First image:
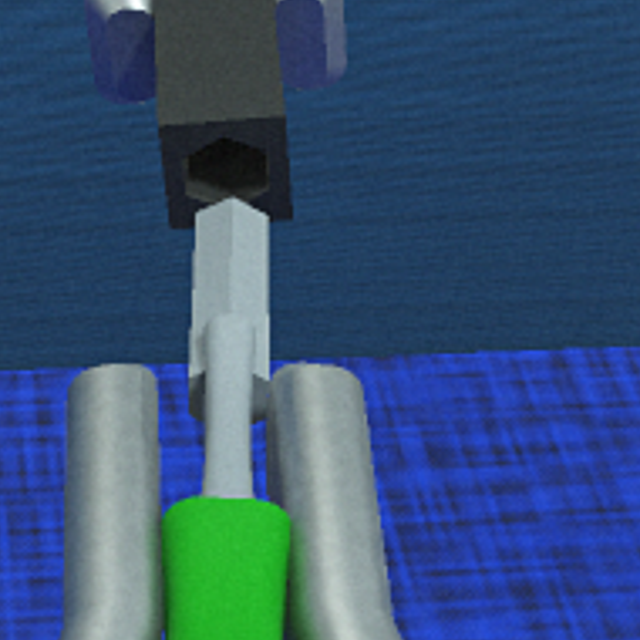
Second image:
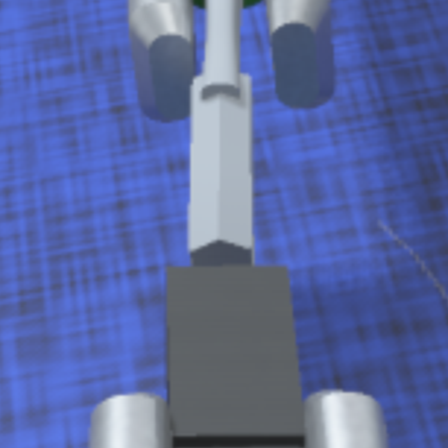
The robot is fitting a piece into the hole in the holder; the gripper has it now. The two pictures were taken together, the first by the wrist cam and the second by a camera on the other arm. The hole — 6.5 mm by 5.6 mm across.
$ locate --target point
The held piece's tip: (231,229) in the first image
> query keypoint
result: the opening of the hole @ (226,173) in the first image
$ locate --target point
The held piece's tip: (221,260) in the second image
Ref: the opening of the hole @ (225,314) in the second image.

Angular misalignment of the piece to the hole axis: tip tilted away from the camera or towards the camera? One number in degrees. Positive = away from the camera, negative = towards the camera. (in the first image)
9.4
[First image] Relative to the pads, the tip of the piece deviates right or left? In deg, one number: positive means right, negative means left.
3.7
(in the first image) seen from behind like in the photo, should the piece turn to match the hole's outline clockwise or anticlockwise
anticlockwise
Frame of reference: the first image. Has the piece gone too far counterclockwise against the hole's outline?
No
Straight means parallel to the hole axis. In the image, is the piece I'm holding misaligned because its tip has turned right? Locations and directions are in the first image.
Yes
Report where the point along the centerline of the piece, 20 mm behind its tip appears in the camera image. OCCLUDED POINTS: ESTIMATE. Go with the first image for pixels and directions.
(227,420)
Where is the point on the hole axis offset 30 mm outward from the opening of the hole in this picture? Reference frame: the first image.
(251,518)
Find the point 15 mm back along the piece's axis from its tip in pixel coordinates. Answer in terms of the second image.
(222,114)
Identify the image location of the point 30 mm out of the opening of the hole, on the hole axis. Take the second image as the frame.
(209,69)
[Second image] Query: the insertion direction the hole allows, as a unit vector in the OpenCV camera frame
[0.02, 0.52, -0.85]
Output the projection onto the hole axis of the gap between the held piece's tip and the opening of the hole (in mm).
6 mm
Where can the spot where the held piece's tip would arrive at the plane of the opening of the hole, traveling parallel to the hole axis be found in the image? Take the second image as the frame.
(224,314)
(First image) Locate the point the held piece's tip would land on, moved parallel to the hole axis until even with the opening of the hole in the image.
(227,173)
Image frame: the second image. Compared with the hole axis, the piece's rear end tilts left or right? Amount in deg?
right, 3.3 degrees
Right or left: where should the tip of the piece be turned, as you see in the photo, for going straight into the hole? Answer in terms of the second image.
right
